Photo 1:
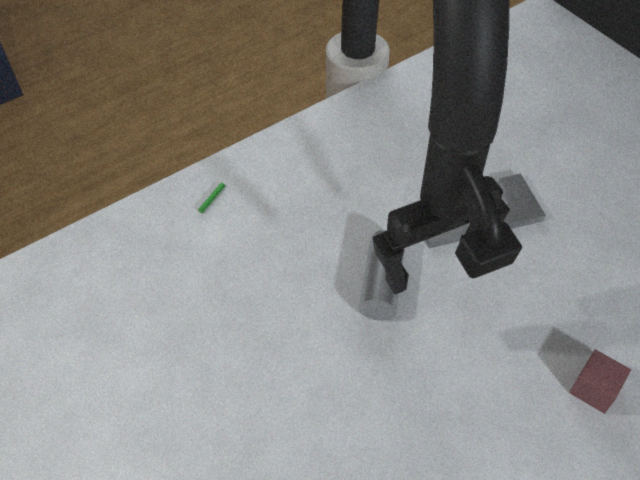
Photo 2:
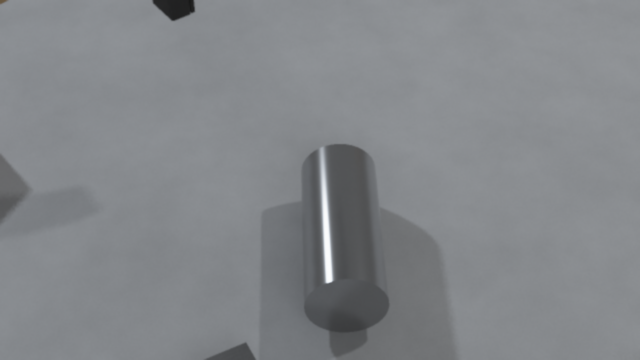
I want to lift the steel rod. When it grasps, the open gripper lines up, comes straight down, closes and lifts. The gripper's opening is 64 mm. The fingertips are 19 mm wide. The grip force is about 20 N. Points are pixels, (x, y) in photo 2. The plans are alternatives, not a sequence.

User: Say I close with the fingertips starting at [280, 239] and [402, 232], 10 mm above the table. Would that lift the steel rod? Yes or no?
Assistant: Yes

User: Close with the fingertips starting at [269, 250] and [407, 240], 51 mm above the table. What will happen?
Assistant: The fingers miss it, and close on air.

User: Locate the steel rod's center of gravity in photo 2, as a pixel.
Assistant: [342, 234]
